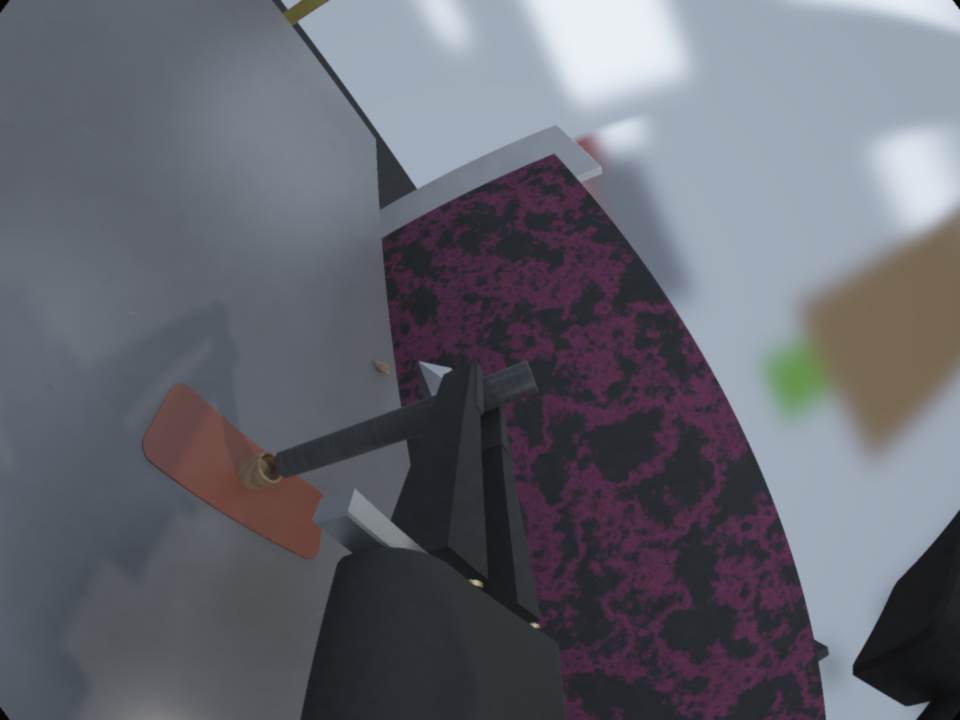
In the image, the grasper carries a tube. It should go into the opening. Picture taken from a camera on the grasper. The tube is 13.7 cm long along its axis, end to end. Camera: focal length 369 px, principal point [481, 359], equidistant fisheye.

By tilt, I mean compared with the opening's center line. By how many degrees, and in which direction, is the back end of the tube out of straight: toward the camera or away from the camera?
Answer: 6.2°, away from the camera
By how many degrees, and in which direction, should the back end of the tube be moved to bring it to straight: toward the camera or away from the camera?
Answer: 6.2°, toward the camera
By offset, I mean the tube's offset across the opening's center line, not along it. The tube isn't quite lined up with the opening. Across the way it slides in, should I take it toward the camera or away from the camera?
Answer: away
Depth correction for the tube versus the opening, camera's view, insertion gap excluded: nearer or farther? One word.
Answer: farther
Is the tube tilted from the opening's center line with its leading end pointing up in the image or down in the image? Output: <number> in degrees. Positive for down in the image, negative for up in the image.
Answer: -2.4
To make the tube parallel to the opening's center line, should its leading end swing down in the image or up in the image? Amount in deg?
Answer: down, 2.4°
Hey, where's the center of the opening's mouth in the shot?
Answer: [270, 467]
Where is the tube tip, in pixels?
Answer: [283, 464]
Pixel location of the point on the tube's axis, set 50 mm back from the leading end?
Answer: [358, 439]
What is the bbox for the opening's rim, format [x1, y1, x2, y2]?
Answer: [260, 453, 281, 480]
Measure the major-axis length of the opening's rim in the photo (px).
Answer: 28 px
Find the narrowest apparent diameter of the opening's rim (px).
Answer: 19 px
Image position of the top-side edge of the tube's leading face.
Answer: [278, 451]
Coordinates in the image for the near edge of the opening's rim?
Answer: [261, 470]
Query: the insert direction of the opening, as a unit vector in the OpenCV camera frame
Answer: [-0.90, 0.39, 0.20]
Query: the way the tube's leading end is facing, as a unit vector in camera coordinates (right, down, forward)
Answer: [-0.93, 0.36, 0.10]
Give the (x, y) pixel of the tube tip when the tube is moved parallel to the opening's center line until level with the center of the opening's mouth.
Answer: [269, 470]
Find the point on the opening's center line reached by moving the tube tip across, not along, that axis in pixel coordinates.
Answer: [285, 461]
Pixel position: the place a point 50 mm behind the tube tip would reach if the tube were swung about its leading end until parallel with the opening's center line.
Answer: [351, 437]
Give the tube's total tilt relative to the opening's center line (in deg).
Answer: 6.7°
